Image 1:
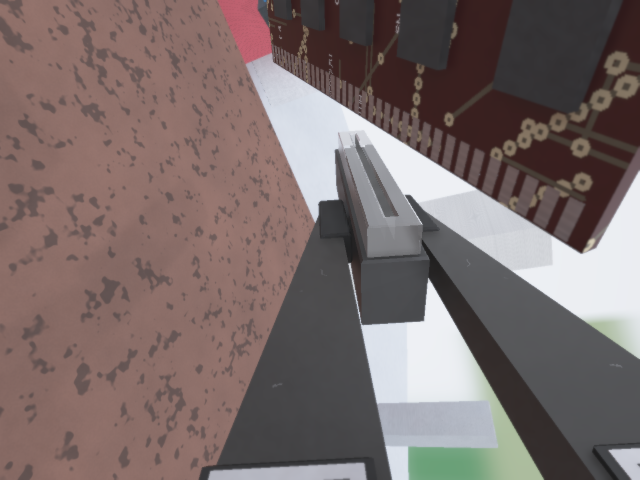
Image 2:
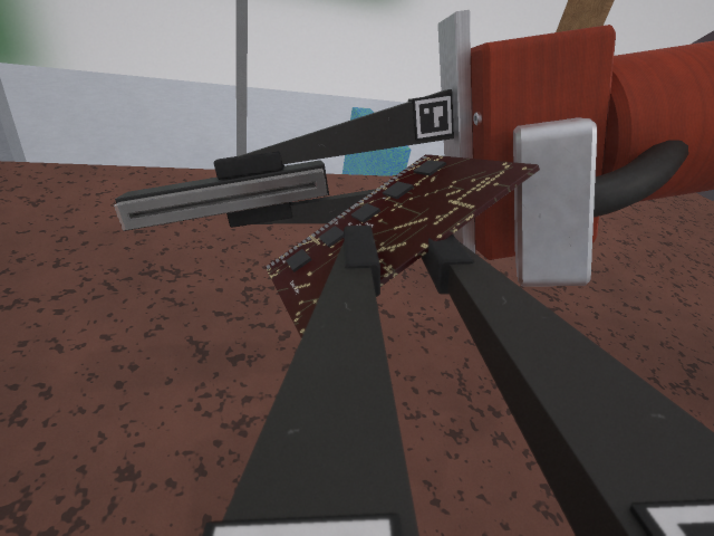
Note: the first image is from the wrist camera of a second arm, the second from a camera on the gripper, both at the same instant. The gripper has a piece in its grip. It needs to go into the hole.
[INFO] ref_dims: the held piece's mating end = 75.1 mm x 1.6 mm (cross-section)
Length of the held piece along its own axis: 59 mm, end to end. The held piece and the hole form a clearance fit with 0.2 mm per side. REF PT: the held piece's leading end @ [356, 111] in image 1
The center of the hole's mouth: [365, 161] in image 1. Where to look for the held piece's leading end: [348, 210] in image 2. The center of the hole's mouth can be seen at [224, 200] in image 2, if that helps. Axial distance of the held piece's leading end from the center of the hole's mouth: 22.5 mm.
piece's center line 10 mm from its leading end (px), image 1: [358, 38]
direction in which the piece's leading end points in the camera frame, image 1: [0.05, 0.78, 0.62]
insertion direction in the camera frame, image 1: [0.07, 0.88, 0.47]
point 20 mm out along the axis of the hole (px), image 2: [218, 211]
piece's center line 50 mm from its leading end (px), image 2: [409, 242]
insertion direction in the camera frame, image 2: [-0.17, -0.35, 0.92]
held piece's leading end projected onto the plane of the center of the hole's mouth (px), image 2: [339, 199]
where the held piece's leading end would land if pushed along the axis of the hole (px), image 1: [358, 239]
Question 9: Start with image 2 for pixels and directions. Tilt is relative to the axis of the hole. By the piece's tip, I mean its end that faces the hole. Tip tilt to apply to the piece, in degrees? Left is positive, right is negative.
-10°
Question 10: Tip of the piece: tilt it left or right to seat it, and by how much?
Right by 10°
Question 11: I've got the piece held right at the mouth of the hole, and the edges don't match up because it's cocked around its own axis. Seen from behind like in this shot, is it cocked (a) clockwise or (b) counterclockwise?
b
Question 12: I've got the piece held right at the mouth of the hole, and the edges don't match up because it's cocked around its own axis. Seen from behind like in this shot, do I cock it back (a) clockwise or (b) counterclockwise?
a
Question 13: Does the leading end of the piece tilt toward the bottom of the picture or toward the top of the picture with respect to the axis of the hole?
down
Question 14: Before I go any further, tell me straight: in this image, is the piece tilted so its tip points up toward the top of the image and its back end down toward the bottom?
No
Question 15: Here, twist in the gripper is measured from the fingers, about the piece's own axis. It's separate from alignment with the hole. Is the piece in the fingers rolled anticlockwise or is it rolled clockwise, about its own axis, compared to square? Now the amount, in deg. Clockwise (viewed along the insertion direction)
anticlockwise, 29°
